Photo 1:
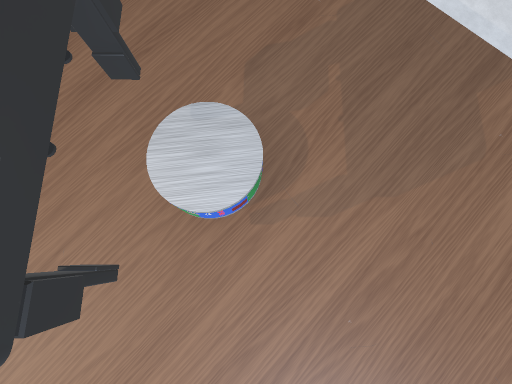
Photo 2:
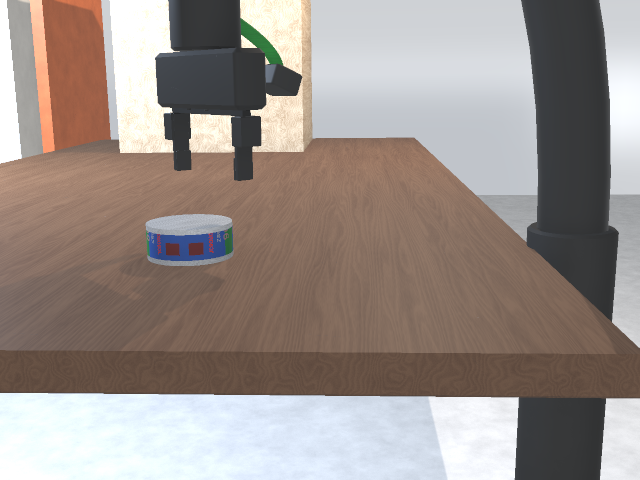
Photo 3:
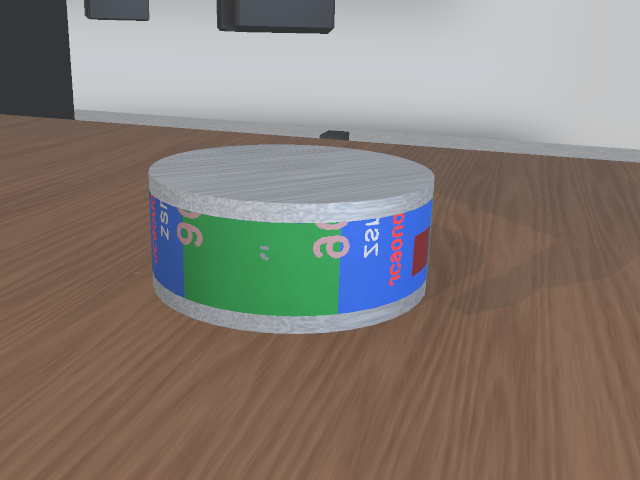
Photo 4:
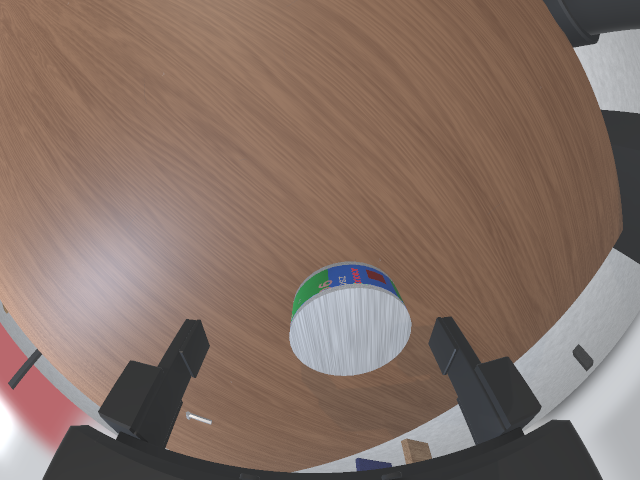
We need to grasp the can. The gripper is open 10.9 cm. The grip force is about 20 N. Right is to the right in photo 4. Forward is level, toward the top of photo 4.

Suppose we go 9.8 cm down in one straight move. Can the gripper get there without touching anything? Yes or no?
No
